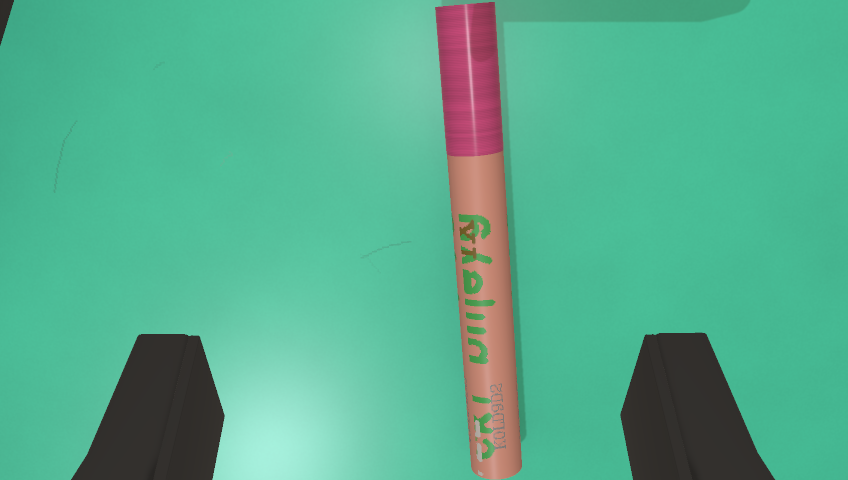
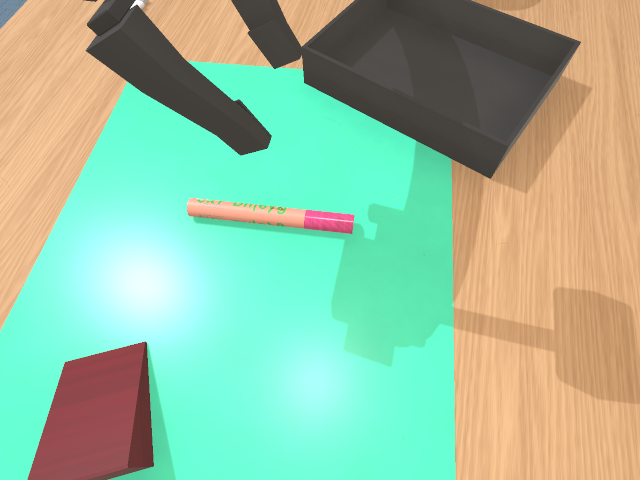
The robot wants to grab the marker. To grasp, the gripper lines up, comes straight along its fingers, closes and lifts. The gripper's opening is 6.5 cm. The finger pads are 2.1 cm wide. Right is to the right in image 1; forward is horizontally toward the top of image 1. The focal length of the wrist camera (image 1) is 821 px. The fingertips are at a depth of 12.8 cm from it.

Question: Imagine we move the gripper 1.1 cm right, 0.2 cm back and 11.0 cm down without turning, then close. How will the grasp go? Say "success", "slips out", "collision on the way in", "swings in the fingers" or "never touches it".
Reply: success

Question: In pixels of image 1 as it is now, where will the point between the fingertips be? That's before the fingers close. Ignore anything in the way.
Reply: (459, 219)

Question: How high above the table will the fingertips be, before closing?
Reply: 1.0 cm
